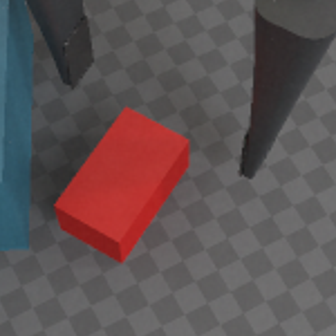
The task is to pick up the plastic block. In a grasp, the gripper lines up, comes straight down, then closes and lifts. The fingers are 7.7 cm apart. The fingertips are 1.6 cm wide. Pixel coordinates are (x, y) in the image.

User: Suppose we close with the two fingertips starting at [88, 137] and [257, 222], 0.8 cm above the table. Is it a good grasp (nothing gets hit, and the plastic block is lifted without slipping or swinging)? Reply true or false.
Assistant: true
